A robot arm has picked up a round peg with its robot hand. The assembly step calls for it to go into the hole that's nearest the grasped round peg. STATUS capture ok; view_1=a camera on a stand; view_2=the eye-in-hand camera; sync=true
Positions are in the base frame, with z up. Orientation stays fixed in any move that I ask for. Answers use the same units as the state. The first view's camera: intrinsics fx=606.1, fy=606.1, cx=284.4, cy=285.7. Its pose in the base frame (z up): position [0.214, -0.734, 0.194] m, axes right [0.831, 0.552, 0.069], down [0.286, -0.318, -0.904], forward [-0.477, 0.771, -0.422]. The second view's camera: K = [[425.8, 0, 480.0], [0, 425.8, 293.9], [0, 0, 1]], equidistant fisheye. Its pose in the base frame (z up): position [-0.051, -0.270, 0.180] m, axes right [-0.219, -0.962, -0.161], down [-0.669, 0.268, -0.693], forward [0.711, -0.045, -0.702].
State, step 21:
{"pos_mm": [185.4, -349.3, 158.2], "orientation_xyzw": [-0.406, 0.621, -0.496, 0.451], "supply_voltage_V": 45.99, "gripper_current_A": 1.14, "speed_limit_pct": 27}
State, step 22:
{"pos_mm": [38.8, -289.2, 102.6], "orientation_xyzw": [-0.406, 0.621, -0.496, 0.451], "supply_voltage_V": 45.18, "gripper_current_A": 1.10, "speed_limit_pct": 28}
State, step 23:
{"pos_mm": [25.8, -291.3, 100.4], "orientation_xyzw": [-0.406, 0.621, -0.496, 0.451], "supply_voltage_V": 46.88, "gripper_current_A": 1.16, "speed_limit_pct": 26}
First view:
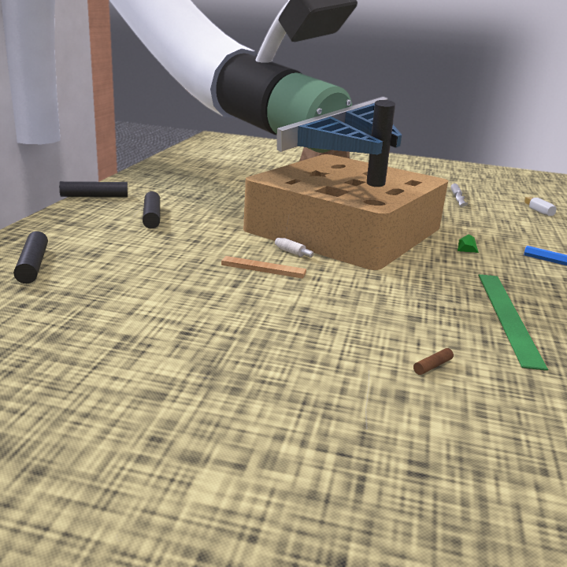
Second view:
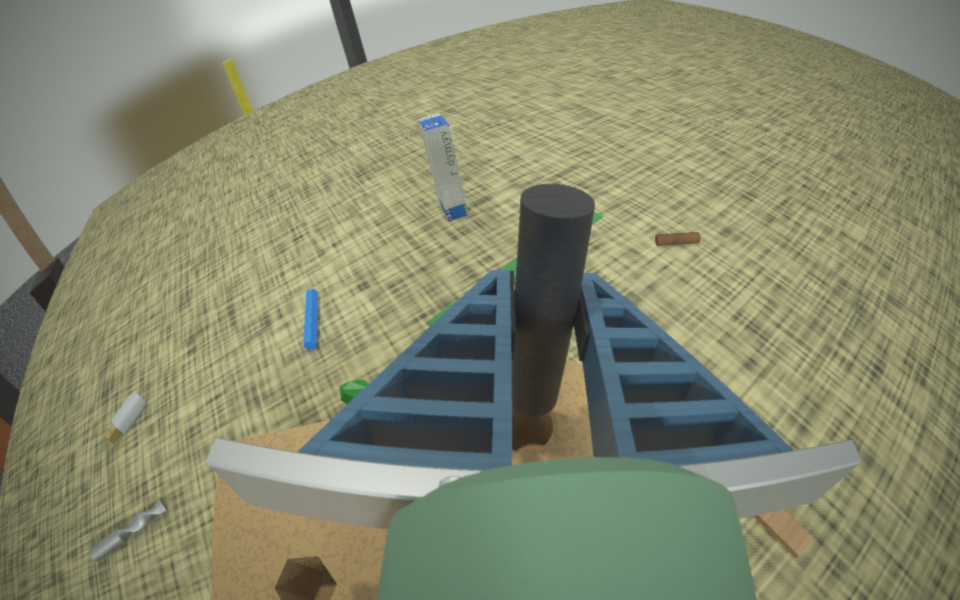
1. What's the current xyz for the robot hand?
[25.8, -291.3, 100.4]

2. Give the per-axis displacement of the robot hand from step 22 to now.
[-13.0, -2.1, -2.2]

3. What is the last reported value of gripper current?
1.16 A

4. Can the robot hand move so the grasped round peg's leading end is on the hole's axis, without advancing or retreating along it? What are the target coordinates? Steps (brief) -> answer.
Now at [25.8, -291.3, 100.4]
Move by [-0.7, 3.8, 0.0]
x: 25.8 - 0.7 = 25.1
y: -291.3 + 3.8 = -287.5
z: 100.4 + 0.0 = 100.4
Answer: [25.1, -287.5, 100.4]
